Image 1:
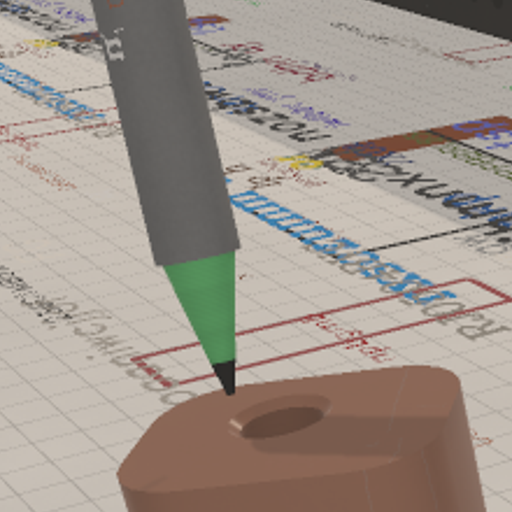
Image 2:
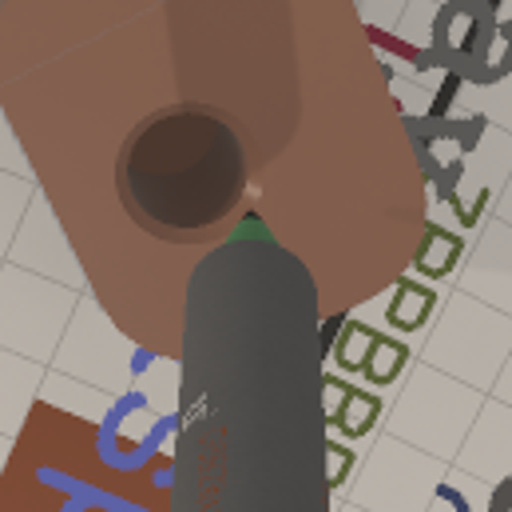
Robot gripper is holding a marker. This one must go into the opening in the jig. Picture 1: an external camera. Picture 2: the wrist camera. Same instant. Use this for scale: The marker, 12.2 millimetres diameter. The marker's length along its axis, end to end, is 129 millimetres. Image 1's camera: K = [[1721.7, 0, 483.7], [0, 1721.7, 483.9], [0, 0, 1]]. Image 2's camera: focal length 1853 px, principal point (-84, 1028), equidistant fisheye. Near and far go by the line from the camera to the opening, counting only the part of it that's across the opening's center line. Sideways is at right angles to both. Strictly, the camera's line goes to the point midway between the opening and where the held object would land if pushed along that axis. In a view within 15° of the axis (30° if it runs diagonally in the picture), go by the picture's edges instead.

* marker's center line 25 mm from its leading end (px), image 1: (189, 220)
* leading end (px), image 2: (251, 215)
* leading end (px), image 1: (231, 394)

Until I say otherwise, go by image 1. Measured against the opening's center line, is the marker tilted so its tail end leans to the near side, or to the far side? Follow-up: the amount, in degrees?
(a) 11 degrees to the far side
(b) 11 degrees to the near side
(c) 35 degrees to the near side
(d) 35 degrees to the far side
a

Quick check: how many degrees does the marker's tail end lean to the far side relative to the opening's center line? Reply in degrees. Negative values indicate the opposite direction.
11

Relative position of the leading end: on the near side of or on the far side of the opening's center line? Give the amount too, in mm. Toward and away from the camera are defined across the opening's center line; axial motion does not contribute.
near side, 2.0 mm

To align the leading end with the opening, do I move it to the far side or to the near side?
far side
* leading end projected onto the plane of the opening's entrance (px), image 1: (240, 430)
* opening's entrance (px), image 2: (189, 174)
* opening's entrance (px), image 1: (279, 415)
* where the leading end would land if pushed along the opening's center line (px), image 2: (242, 200)
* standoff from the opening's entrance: 5.7 mm
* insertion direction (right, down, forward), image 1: [0.18, 0.89, 0.41]
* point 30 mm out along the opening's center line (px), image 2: (234, 260)
